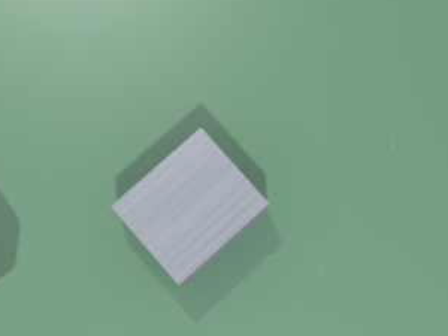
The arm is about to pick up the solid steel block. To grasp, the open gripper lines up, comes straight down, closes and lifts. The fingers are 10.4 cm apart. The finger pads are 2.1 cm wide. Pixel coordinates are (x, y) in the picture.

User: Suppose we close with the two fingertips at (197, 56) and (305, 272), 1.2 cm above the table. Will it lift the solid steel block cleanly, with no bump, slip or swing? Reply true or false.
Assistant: false
